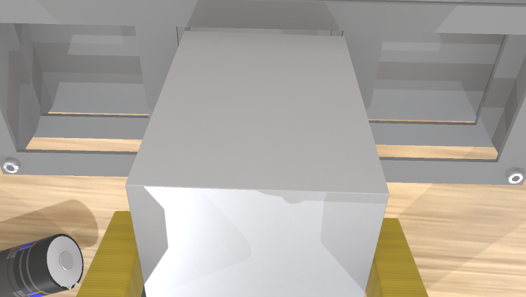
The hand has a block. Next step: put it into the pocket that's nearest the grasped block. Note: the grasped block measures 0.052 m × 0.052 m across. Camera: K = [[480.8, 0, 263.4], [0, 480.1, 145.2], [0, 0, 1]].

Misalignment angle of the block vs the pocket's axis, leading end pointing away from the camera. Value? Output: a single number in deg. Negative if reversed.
2.1
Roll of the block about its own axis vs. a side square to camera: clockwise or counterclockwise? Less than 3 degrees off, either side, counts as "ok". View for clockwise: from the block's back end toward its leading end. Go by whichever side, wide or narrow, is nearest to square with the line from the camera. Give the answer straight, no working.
ok
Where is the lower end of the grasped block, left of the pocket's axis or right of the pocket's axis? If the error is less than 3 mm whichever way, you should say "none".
none
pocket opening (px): (258, 99)
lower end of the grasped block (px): (262, 102)
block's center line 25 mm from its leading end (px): (260, 142)
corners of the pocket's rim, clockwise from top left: (176, 26), (343, 30), (326, 158), (188, 155)
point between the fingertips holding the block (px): (256, 232)
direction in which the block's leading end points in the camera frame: [0.02, -0.59, 0.81]
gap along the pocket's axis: 2.4 mm
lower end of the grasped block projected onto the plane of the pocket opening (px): (262, 98)
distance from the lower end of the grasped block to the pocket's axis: 1.4 mm
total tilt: 2.2 degrees
